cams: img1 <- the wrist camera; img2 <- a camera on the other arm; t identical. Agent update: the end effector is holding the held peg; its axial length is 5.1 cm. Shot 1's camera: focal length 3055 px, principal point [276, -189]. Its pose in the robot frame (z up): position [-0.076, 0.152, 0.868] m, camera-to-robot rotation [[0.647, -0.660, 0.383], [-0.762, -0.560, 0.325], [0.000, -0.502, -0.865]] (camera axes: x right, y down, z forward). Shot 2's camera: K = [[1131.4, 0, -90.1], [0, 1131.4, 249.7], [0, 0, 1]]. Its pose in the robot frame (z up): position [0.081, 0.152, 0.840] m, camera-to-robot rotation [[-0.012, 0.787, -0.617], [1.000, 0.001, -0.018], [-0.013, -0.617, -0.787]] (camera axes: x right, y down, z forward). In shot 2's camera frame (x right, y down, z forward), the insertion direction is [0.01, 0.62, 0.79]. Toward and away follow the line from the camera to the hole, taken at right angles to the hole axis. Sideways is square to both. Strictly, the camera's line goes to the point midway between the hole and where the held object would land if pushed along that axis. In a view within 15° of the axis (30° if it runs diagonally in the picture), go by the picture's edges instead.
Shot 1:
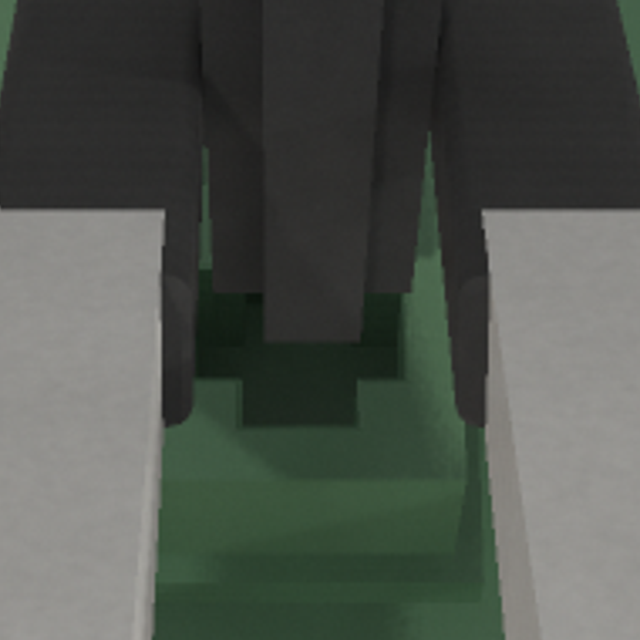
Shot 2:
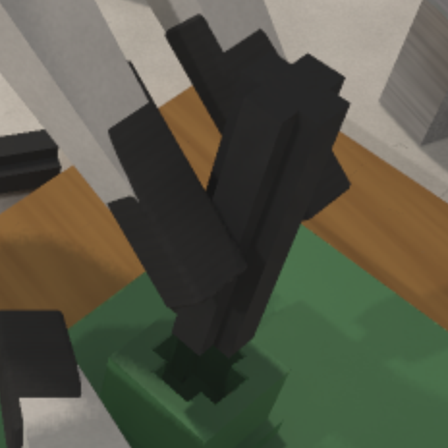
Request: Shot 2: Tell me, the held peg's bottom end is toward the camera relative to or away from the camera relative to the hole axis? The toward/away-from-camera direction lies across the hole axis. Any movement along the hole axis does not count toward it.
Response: Toward
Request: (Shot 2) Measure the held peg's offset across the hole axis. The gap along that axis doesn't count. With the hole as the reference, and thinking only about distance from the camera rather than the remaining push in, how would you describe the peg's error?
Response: Closer to the camera than the target
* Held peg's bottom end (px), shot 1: [312, 248]
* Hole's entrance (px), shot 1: [299, 321]
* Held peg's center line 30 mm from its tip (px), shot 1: [318, 31]
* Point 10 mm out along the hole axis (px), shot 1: [300, 264]
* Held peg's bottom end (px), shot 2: [211, 323]
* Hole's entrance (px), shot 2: [199, 363]
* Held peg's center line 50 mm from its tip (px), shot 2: [292, 94]
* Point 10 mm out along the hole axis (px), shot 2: [210, 329]
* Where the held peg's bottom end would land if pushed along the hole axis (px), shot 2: [196, 365]
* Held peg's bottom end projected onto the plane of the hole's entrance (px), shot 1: [310, 321]
